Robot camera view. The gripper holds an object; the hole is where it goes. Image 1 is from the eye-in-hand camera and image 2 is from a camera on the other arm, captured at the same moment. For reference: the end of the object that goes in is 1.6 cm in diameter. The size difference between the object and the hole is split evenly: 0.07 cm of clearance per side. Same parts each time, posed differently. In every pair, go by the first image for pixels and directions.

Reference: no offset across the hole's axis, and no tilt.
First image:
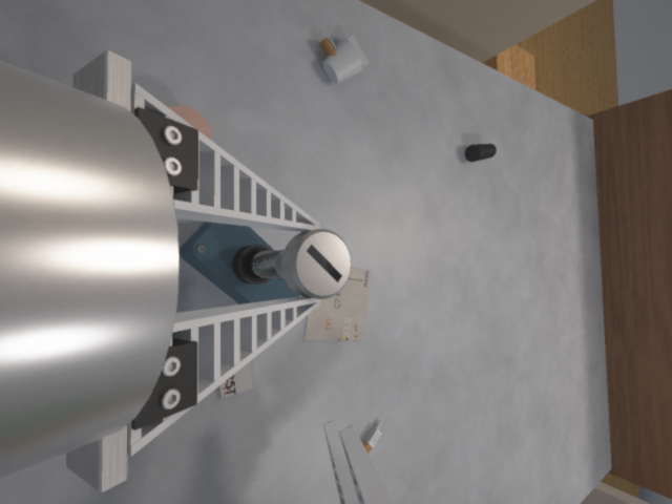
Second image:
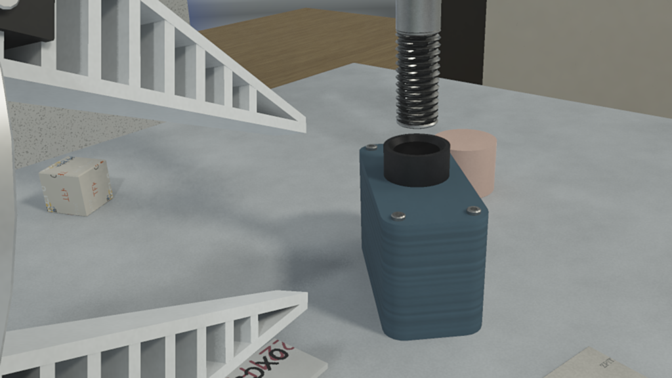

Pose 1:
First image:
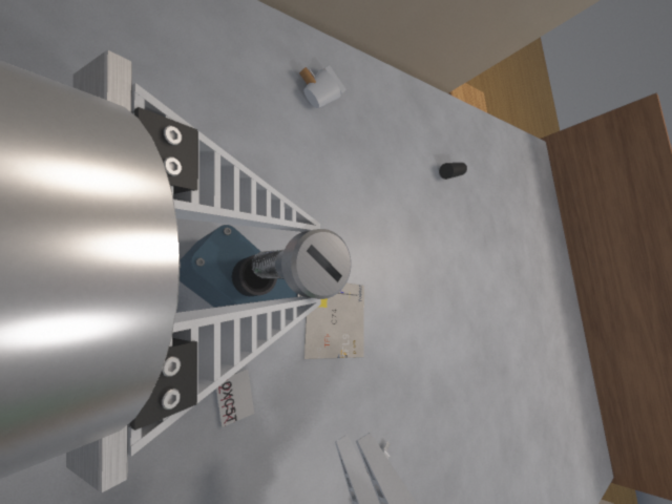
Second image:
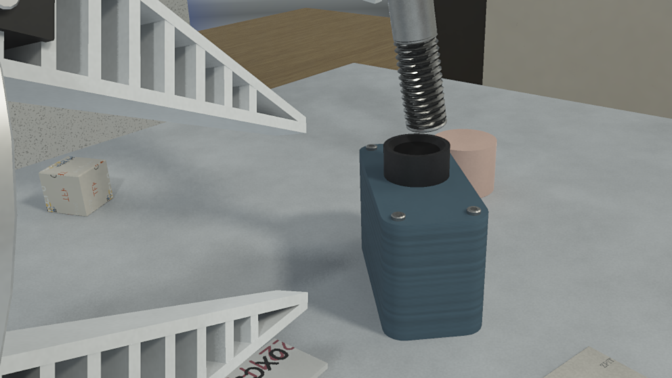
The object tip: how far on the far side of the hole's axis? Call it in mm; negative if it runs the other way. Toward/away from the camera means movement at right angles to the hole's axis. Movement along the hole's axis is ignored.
1.6

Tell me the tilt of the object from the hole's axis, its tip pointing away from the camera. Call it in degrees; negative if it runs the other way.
6

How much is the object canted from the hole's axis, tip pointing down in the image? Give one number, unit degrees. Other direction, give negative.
-6

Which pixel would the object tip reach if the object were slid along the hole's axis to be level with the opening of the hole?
(259, 265)

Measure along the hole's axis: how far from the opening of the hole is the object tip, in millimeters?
6.4 mm

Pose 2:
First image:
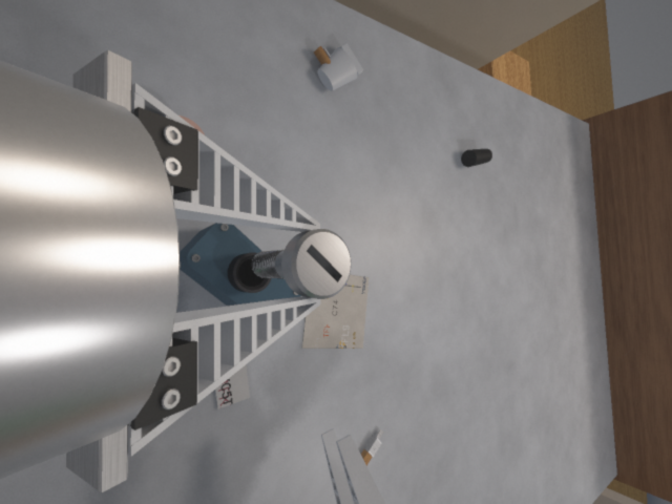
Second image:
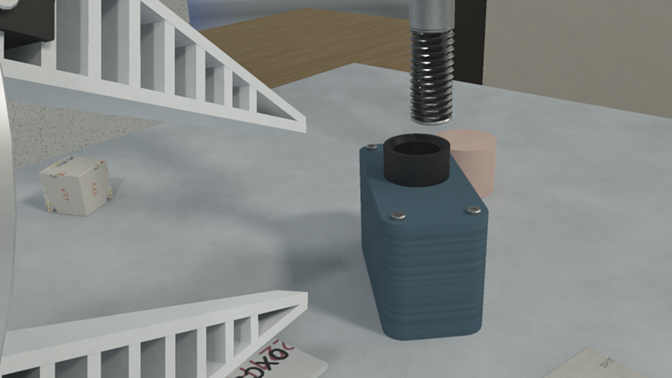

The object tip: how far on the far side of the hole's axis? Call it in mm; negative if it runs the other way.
3.0

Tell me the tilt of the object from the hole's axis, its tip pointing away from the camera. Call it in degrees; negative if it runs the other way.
0

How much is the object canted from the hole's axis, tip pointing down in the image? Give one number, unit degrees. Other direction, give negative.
-1

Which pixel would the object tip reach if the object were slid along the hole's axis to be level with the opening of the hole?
(257, 264)

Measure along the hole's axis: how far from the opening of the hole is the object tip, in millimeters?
9.5 mm

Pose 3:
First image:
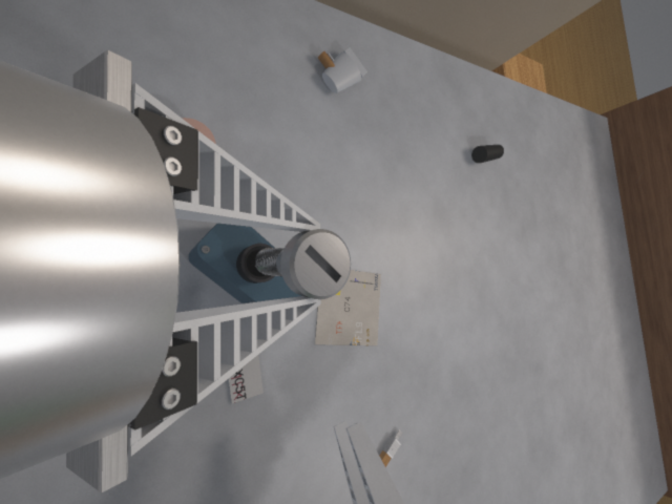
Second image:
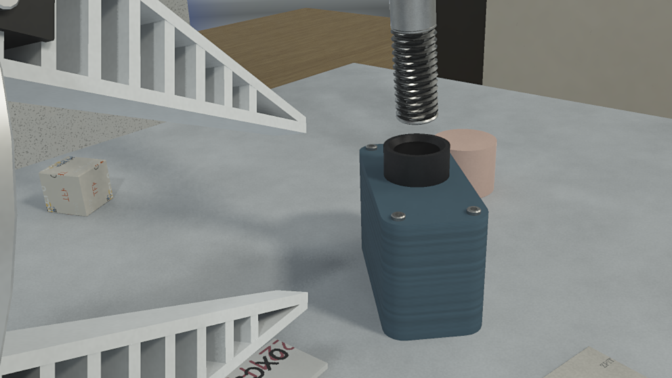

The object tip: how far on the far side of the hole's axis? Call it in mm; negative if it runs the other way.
0.2

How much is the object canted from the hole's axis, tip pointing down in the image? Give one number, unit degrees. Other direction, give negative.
-6

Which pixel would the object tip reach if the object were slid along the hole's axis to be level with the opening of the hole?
(261, 263)

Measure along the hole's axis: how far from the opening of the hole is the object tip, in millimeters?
11.1 mm

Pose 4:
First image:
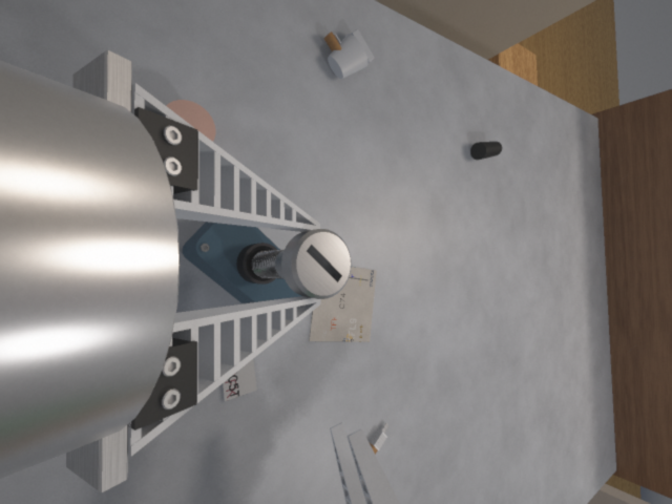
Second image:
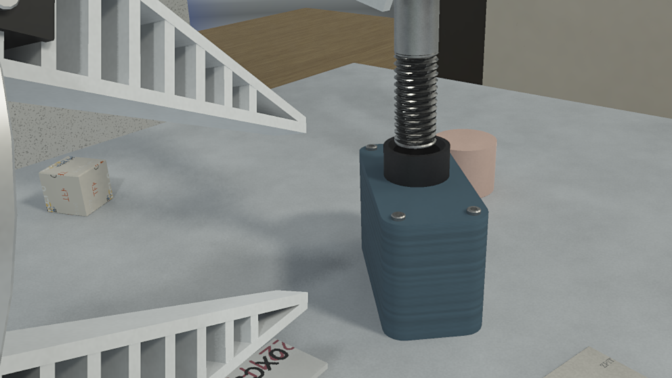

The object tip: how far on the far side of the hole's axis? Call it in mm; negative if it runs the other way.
-0.3

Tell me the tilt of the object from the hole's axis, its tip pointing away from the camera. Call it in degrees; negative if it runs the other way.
0

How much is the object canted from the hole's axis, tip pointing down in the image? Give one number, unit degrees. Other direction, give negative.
0

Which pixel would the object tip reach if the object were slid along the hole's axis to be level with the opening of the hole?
(263, 264)

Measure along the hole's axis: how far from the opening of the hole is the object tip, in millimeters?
1.1 mm
